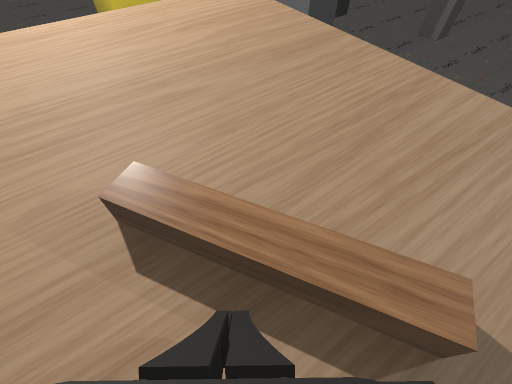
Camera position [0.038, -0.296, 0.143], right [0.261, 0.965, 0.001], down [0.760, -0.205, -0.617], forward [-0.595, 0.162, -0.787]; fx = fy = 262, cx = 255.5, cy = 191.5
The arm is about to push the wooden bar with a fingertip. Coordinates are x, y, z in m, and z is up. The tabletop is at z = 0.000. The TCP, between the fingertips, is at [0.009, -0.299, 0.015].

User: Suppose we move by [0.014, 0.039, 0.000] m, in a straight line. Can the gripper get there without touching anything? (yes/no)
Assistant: yes
